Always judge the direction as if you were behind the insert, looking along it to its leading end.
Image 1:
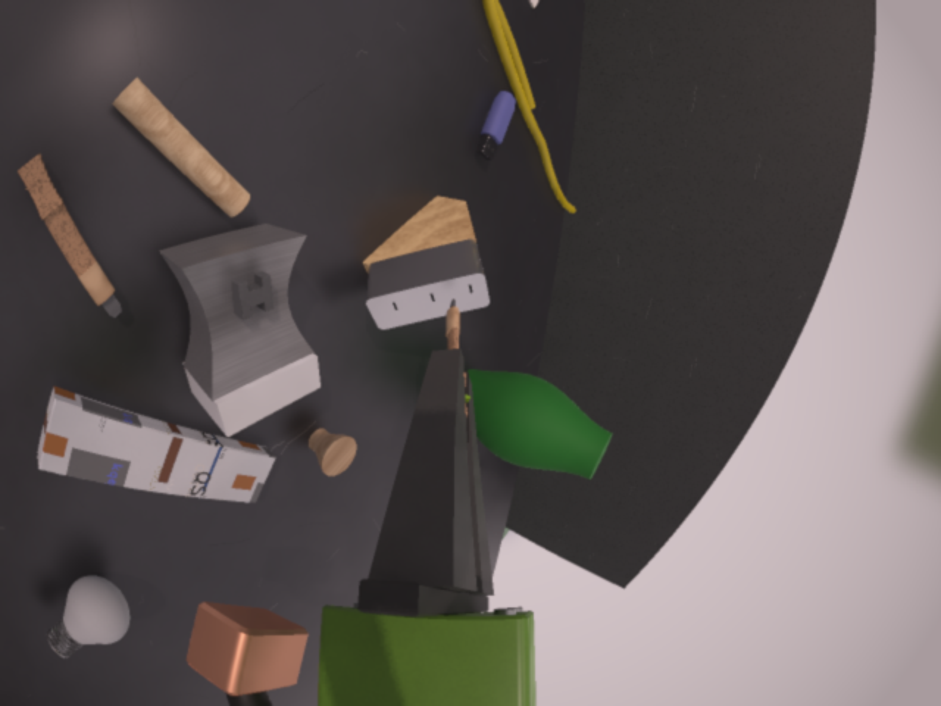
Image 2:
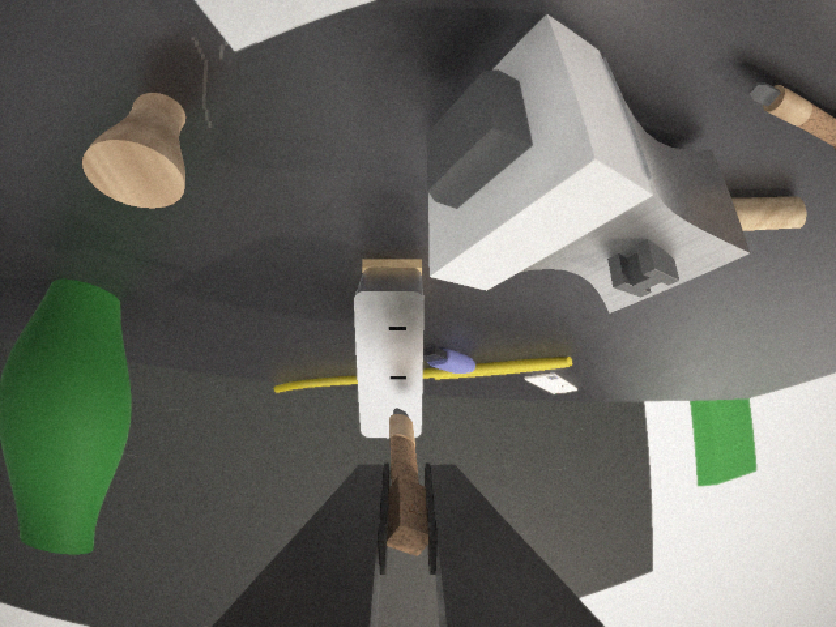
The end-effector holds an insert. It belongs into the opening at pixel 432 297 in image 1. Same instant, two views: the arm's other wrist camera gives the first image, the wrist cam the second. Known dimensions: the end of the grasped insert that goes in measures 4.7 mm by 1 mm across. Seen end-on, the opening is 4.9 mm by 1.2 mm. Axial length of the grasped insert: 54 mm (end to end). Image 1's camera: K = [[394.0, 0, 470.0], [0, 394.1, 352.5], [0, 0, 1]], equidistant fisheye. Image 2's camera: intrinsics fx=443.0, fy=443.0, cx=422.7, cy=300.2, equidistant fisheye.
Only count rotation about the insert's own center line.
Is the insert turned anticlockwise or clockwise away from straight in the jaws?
clockwise
